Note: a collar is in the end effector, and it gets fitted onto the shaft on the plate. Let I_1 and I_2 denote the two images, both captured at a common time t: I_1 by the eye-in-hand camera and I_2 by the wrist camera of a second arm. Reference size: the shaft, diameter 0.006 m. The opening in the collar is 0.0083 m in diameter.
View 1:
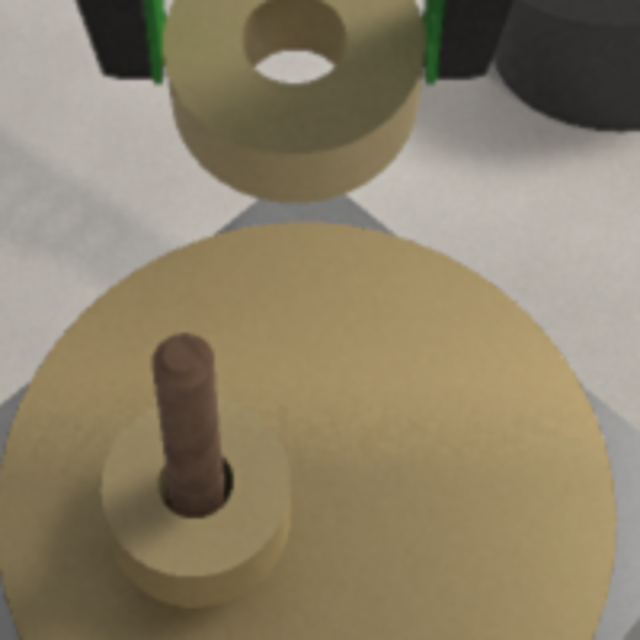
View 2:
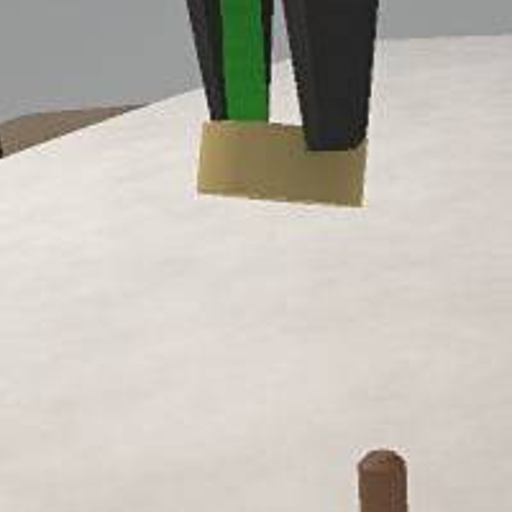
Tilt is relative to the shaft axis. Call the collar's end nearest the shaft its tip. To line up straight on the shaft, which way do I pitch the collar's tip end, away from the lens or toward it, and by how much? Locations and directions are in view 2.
Away from the lens, 4.2°
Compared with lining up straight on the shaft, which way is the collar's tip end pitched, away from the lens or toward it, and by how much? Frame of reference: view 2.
Toward the lens, 4.2°
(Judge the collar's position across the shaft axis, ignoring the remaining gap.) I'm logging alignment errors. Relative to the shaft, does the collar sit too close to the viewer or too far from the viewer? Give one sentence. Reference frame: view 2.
It sits too far from the viewer.
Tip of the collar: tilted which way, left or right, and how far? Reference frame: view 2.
8.9° to the left
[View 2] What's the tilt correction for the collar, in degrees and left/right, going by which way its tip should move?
8.9° right
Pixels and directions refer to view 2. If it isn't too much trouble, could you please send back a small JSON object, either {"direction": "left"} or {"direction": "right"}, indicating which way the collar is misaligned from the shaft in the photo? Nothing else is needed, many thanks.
{"direction": "left"}
